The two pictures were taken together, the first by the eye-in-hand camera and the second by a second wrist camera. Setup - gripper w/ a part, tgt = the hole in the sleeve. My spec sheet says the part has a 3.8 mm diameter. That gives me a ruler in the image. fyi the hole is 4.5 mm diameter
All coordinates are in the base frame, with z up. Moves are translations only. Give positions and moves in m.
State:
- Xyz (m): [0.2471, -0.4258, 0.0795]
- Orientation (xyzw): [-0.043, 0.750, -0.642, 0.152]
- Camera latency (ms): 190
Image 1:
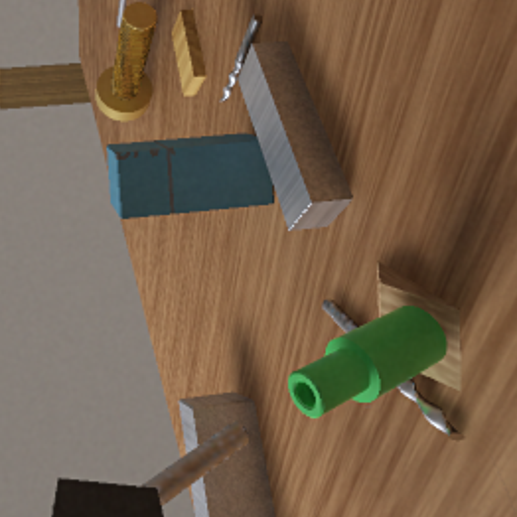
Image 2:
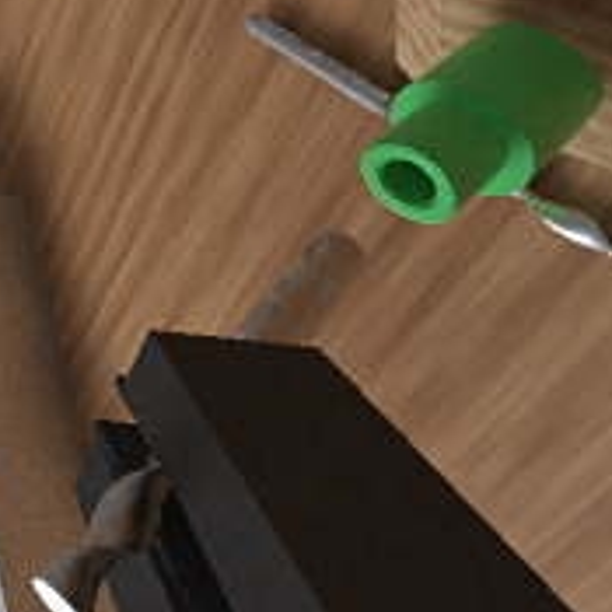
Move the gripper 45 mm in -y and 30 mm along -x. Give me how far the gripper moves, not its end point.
[-0.0300, -0.0450, 0.0000]
